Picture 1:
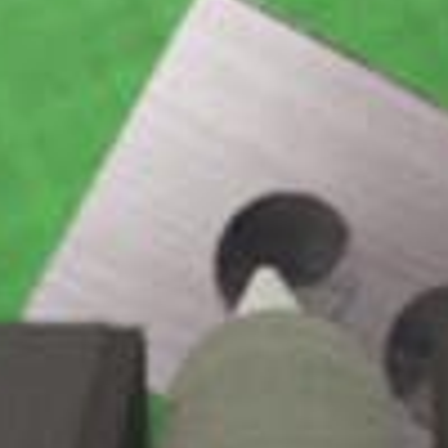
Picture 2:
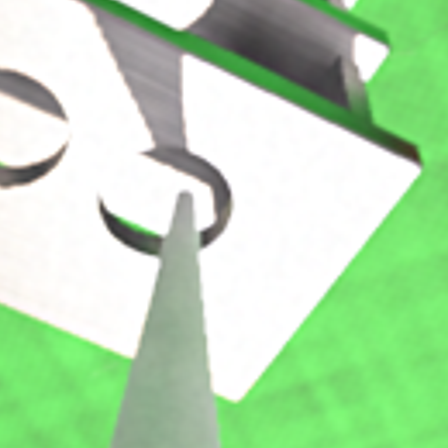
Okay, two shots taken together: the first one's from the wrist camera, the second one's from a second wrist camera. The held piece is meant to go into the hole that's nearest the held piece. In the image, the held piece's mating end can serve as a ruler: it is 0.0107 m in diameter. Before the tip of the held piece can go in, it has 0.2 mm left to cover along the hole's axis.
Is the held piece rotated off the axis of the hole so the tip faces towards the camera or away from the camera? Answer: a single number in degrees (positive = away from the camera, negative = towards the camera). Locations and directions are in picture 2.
0
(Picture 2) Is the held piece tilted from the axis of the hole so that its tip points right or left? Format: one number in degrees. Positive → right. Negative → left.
2
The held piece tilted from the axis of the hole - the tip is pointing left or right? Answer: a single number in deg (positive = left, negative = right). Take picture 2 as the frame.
-2
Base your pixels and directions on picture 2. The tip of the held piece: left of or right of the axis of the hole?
right
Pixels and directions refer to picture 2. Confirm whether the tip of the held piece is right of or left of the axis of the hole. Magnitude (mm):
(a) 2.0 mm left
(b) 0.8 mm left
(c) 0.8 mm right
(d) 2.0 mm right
d
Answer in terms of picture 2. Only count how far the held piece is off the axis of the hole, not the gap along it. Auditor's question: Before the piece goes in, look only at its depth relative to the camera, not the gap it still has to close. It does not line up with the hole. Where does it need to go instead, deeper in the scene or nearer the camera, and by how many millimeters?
Deeper in the scene, 1.3 mm
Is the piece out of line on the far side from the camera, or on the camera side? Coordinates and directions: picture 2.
On the camera side, 1.3 mm.
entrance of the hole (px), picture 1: x=286, y=265
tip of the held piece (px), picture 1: x=265, y=279
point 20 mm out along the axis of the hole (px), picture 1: x=284, y=310
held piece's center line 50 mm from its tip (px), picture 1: x=275, y=438
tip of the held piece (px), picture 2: x=185, y=196
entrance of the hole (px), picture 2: x=165, y=204
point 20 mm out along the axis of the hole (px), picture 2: x=160, y=333
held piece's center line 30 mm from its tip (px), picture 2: x=168, y=403
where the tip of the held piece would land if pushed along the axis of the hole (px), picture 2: x=185, y=195
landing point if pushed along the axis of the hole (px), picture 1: x=265, y=278
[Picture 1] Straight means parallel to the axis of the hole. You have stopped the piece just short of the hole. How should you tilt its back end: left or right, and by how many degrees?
Left, 2°
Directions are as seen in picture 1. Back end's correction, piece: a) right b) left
b
